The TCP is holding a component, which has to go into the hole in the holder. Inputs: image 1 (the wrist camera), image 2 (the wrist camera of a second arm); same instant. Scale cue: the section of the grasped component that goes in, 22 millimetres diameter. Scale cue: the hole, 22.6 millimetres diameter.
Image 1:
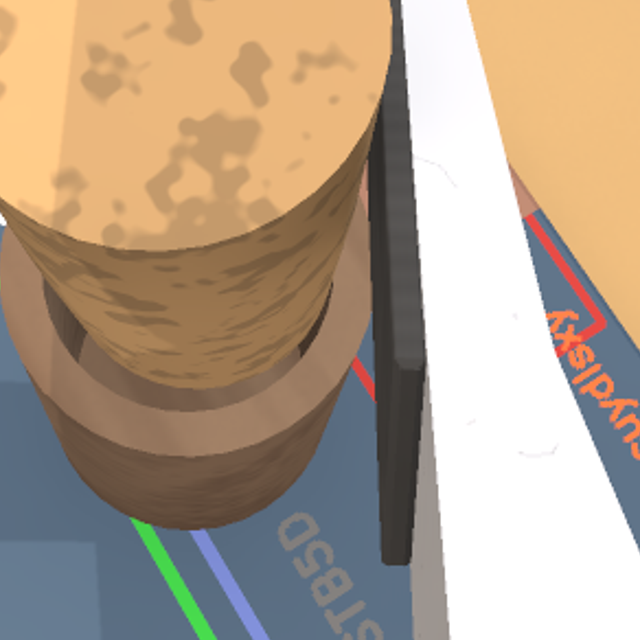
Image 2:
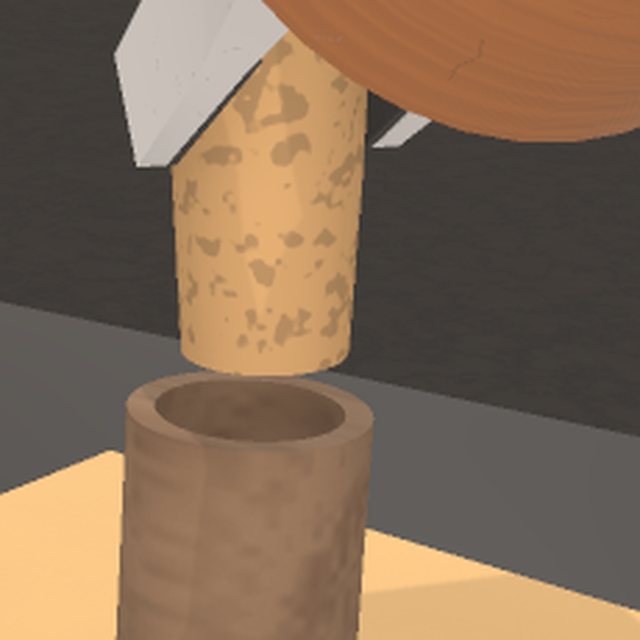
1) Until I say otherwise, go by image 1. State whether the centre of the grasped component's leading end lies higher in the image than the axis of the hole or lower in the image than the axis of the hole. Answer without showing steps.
lower
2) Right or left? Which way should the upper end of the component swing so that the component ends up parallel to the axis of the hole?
right
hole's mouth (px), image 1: [188, 264]
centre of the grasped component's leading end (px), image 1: [199, 255]
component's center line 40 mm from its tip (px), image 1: [164, 57]
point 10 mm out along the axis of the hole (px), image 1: [187, 230]
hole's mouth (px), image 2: [250, 409]
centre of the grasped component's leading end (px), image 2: [264, 349]
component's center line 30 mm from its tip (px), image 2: [268, 97]
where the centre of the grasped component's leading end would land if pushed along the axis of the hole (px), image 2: [261, 411]
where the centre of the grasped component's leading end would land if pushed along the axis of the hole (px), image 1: [199, 280]
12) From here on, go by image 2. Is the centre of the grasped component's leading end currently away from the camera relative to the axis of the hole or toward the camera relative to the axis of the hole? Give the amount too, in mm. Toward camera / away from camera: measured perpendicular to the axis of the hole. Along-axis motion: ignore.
toward, 1 mm
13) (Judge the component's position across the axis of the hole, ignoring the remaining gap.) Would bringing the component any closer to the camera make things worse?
Yes
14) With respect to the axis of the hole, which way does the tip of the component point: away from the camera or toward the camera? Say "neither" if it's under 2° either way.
neither
